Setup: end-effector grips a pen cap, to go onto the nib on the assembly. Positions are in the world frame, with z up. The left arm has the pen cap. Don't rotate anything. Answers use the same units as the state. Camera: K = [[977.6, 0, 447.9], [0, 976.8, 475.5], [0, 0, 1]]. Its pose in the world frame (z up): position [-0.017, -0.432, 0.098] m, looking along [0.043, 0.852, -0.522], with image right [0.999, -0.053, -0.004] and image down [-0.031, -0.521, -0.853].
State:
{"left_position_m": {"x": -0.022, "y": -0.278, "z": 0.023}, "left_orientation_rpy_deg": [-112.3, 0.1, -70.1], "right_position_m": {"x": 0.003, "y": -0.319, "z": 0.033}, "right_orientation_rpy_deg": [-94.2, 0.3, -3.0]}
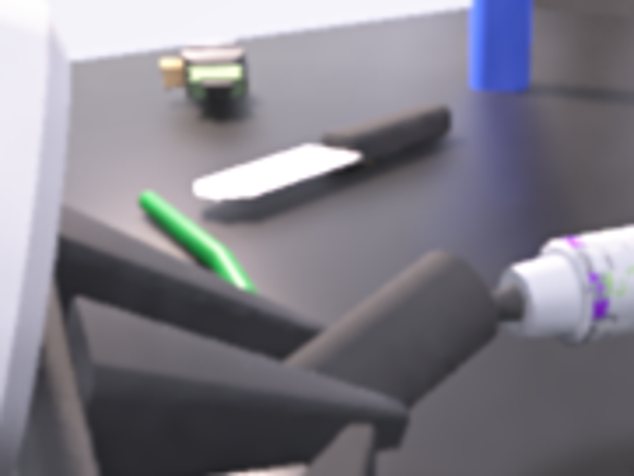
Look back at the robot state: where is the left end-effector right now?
{"x": -0.022, "y": -0.278, "z": 0.023}
